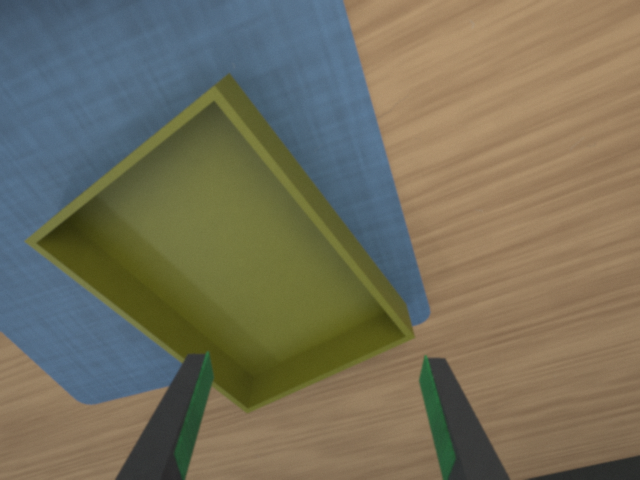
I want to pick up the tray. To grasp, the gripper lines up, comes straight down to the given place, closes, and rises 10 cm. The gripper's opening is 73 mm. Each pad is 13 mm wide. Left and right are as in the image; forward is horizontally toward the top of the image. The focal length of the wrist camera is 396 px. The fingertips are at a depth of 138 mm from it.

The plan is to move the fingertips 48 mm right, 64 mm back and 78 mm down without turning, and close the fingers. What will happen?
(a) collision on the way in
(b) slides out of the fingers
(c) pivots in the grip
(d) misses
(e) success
e

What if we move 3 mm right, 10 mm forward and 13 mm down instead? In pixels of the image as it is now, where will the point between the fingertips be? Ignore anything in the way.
(324, 319)

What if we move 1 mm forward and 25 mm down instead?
(317, 314)

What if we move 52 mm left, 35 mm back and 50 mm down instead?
(215, 332)

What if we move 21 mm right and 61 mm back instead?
(366, 462)

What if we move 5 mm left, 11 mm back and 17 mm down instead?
(304, 349)

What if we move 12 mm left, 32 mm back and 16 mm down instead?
(289, 387)
